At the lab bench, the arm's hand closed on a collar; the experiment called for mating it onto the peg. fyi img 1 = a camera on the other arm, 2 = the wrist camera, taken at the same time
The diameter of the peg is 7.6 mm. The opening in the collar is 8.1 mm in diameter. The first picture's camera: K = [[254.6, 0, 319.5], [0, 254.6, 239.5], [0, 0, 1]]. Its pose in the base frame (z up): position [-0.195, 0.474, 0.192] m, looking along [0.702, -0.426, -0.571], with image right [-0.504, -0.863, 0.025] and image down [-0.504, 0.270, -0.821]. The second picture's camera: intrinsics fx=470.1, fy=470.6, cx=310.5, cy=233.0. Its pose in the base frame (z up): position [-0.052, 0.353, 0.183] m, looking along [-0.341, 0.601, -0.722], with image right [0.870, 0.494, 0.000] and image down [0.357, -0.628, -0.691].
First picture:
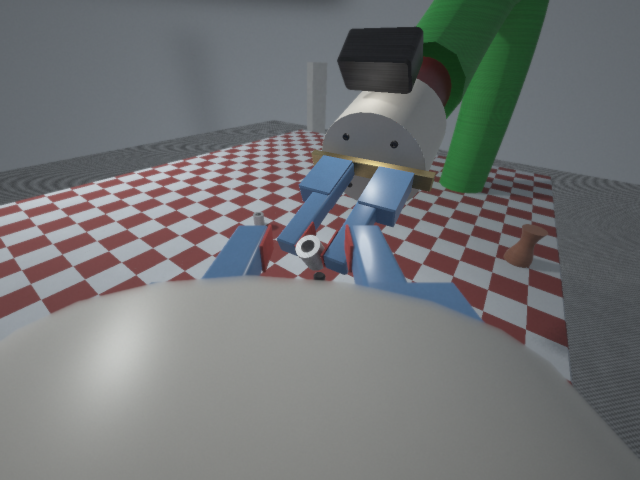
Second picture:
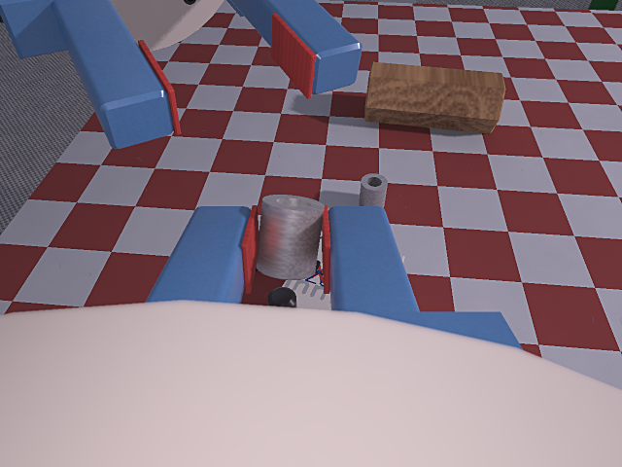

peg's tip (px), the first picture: (319, 274)
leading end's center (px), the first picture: (317, 259)
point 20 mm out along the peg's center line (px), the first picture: (320, 249)
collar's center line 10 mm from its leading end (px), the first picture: (311, 251)
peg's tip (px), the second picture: (281, 295)
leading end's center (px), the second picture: (285, 268)
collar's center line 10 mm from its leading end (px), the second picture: (290, 229)
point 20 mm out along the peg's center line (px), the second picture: (277, 243)
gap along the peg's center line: 11.2 mm
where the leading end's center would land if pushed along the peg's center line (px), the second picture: (287, 296)
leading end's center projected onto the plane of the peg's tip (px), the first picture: (317, 273)

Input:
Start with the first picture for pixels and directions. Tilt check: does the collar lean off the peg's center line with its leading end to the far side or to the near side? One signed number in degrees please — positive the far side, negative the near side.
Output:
22.3

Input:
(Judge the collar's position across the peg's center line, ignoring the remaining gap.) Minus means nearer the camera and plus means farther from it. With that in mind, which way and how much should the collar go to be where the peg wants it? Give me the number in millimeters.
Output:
-0.8 mm

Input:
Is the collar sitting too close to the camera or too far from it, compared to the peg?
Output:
Too far

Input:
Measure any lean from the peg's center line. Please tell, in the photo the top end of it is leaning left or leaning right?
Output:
left

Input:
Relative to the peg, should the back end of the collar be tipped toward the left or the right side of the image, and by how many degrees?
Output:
Toward the right side, 20.4 degrees

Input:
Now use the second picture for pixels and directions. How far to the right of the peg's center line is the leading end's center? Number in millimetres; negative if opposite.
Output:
1.4

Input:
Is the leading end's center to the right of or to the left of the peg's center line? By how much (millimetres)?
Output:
1.4 mm right

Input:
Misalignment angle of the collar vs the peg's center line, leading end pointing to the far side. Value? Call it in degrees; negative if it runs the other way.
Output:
-28.3
